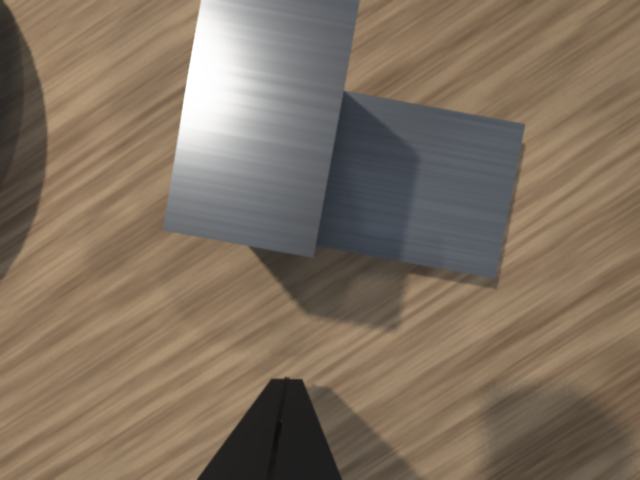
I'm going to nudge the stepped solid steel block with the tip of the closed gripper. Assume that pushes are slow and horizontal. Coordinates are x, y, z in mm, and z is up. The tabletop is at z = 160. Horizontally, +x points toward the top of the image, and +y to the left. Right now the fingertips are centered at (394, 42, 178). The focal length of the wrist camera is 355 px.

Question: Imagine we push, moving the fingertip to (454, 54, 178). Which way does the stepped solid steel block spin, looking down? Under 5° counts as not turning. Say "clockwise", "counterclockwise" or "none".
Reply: clockwise

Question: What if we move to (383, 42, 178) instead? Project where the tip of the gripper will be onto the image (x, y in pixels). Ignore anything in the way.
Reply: (287, 424)

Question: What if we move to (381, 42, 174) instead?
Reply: (288, 422)
